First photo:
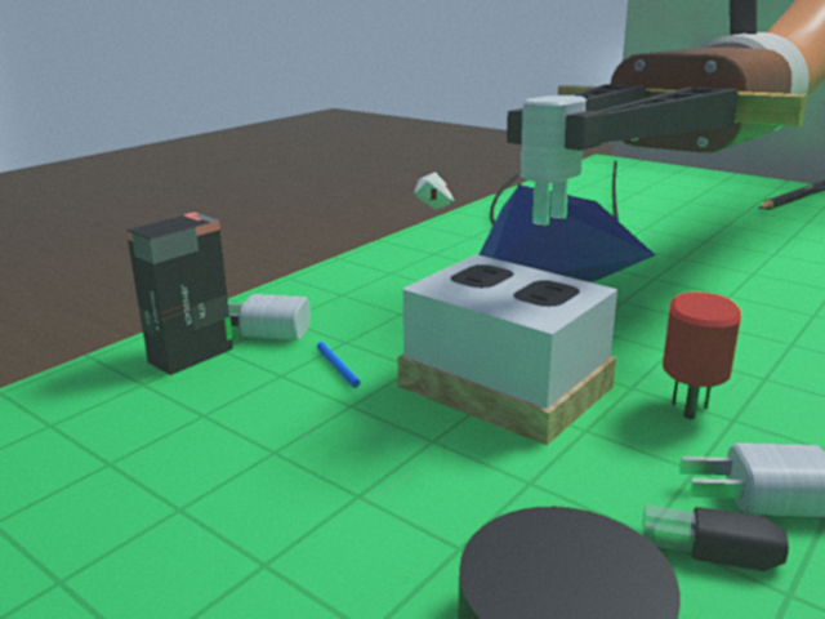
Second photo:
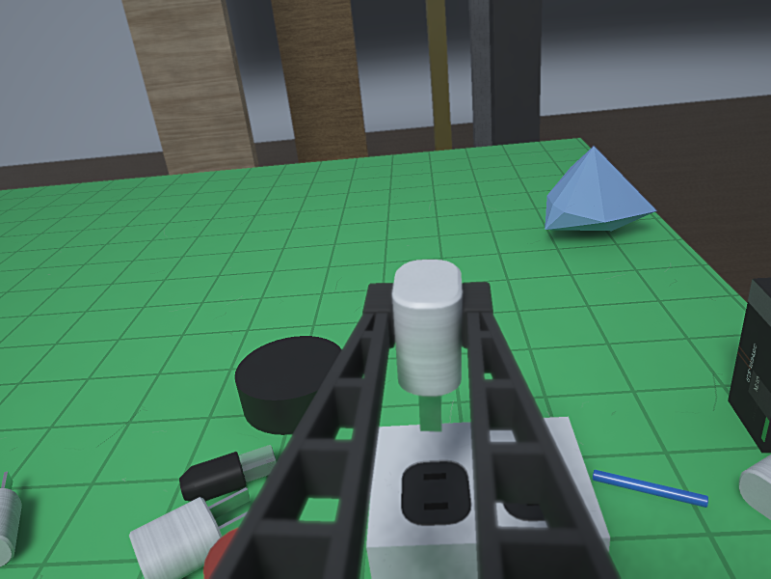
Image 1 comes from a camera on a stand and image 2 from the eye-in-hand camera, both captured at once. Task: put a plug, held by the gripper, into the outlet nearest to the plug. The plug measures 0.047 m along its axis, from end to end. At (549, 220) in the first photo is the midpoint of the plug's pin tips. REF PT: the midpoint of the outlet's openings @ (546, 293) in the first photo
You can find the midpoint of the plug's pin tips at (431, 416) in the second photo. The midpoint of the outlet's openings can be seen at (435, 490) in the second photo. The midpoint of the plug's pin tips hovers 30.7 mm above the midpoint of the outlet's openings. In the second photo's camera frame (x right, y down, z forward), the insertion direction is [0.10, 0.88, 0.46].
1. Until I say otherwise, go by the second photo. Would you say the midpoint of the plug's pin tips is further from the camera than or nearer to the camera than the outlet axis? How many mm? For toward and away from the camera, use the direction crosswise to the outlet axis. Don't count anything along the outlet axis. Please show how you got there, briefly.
The second photo: bottom at (431, 416), outlet at (435, 490)
The first photo: bottom at (549, 220), outlet at (546, 293)
Let g be the gap along the axis, d the offset away from the second photo's camera, and s the offset to the right in the second photo
s ≈ 0.7 mm
In the second photo it looks 21.4 mm out along the axis: 0.69 g + 0.72 d = 21.4
In the first photo it looks 28.5 mm out along the axis: 0.93 g - 0.34 d + 0.17 s = 28.5
Solving: g = 30.6 mm, d = 0.4 mm
So: further, 0.4 mm

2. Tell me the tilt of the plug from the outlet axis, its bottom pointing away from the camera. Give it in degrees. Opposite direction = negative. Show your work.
If it were straight, the plug would be seen about 50° from end-on
It's seen about 49° from end-on
Its top leans 50 - 49 = 1° nearer to the camera, so its bottom points further from the camera
So: +1
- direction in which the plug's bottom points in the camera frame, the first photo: [0.02, 0.94, 0.35]
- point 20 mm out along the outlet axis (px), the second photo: (431, 443)
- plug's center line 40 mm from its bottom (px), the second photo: (428, 302)
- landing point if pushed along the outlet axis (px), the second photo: (437, 490)
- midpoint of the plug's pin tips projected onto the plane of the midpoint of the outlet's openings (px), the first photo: (544, 292)
